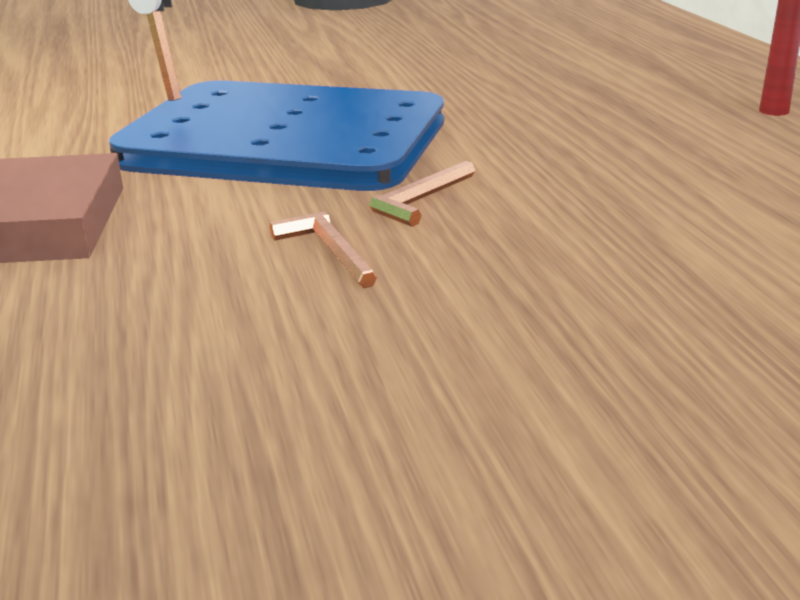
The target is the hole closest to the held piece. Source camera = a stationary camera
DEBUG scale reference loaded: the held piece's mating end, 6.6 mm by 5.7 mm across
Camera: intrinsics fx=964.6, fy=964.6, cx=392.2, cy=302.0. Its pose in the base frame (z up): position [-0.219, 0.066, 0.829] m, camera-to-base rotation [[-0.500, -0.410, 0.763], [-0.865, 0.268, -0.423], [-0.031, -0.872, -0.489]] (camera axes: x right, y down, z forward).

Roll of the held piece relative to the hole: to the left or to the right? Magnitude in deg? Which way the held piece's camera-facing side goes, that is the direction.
Unclear from this view: probably between 21 degrees left and 10 degrees right. I'd look again from closer, or from another side.
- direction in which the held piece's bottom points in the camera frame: [0.16, 0.90, 0.40]
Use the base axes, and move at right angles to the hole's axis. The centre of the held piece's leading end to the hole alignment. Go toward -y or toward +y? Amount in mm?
0.5 mm +y
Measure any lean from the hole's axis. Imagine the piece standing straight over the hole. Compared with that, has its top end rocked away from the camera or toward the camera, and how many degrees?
Away from the camera, 7 degrees.
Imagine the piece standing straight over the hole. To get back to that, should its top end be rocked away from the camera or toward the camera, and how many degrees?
Toward the camera, 7 degrees.
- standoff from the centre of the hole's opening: 7.3 mm
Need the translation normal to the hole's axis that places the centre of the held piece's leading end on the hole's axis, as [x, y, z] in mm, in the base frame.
[-6.4, 0.5, 0.0]
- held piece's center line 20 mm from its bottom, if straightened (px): (168, 53)
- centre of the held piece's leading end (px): (175, 99)
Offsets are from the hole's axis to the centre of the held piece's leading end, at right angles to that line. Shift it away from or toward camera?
Toward
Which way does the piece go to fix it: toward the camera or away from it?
Toward the camera, 6.2 mm.
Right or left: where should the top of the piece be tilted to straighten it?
right
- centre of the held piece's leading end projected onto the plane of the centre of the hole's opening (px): (177, 115)
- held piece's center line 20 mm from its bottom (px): (163, 52)
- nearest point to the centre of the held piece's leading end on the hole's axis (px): (178, 103)
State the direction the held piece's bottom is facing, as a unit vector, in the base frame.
[-0.14, -0.06, -0.99]
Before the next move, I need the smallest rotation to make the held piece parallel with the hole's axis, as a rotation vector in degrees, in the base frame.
[4, -8, 0]
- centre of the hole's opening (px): (181, 119)
